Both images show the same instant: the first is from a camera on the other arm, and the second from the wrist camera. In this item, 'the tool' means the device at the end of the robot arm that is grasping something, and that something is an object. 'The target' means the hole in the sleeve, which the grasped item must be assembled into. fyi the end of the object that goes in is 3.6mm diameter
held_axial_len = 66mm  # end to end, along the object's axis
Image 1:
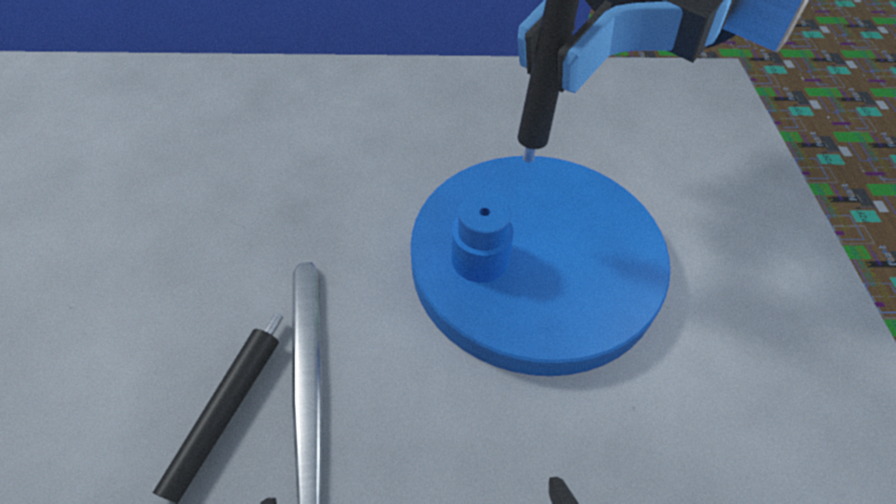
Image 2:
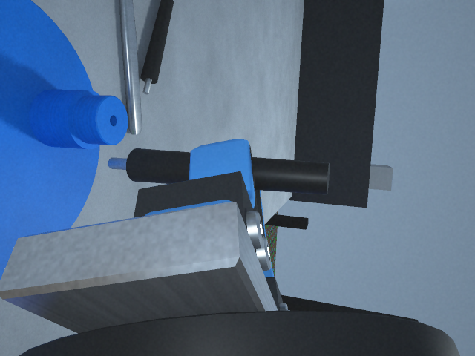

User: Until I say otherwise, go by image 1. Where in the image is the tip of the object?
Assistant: [528, 159]
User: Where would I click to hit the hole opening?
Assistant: [484, 211]
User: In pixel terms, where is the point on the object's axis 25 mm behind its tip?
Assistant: [541, 98]
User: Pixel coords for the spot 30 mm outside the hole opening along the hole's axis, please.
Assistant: [491, 144]
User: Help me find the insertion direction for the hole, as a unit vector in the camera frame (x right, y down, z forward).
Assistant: [-0.02, 0.59, 0.80]
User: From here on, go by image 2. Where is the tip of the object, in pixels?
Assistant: [111, 163]
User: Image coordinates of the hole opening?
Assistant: [113, 120]
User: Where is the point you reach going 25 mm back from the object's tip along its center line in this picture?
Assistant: [183, 168]
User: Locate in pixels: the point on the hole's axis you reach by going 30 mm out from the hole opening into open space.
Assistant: [189, 123]
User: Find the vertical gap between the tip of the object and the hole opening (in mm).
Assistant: 10.9 mm
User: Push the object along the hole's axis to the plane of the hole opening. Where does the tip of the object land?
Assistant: [83, 160]
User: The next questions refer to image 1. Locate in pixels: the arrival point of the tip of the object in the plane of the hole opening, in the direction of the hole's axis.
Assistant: [524, 182]
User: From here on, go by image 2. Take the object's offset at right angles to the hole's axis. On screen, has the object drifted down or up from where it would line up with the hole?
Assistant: Down
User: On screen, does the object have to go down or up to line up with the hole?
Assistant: Up
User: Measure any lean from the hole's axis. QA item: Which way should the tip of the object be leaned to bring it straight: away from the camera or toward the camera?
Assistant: The tip should be leaned 2° toward the camera.
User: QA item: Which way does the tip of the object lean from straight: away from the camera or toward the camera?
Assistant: The tip leans 2° away from the camera.
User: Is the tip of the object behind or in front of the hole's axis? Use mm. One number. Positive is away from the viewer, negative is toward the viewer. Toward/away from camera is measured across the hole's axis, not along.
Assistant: -14.4
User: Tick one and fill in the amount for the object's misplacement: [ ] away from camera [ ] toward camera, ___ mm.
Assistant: Toward camera, 14.4 mm
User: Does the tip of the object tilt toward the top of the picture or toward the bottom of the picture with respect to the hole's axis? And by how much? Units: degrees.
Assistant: 0°
